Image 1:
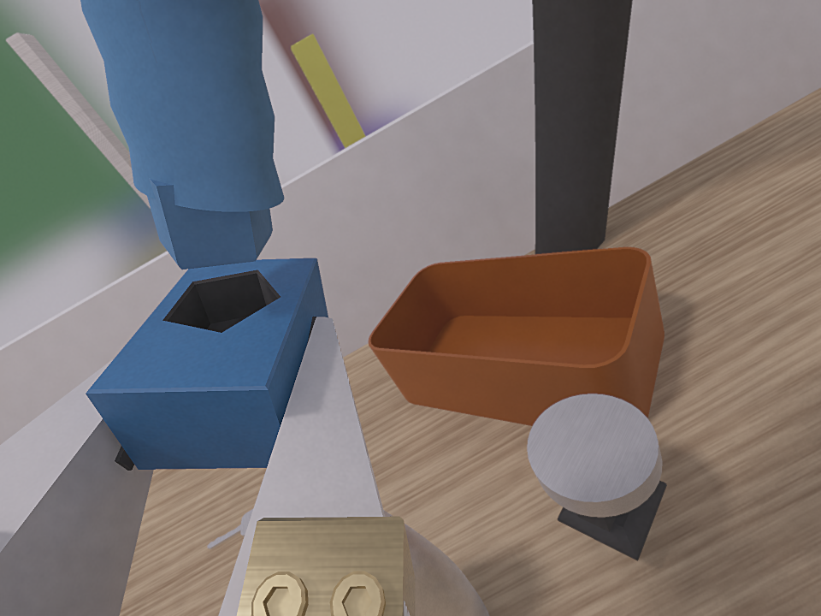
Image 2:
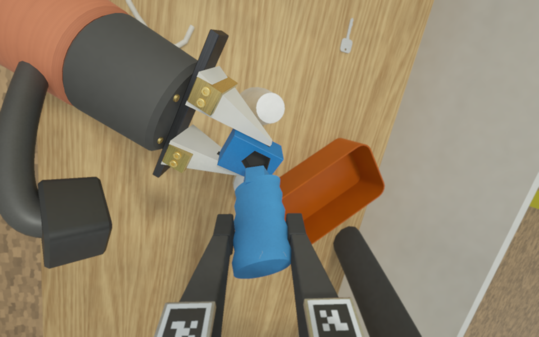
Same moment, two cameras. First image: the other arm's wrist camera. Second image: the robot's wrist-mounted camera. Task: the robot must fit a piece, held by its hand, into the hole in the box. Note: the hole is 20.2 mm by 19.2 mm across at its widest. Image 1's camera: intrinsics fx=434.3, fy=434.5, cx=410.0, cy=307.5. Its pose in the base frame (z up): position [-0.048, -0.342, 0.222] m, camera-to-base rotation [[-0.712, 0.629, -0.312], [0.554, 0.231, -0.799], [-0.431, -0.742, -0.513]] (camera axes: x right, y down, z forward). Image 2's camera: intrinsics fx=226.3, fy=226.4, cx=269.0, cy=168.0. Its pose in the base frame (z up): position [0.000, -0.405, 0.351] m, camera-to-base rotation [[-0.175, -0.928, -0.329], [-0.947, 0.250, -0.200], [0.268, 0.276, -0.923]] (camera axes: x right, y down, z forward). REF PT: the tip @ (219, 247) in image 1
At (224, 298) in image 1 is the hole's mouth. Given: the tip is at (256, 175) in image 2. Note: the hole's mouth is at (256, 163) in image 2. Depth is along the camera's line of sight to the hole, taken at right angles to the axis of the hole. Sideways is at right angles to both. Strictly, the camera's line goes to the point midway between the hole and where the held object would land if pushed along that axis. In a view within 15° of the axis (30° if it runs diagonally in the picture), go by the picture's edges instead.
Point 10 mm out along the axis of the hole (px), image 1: (207, 253)
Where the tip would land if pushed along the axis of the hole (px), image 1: (235, 295)
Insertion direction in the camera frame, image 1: [0.04, 0.81, 0.59]
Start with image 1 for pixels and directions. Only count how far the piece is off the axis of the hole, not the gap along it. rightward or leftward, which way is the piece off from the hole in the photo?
rightward
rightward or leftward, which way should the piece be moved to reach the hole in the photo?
leftward
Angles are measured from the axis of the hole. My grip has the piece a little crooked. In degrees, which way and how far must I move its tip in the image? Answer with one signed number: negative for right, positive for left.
-6°
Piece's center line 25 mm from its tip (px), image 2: (258, 203)
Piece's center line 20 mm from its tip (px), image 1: (194, 130)
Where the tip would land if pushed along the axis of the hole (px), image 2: (256, 166)
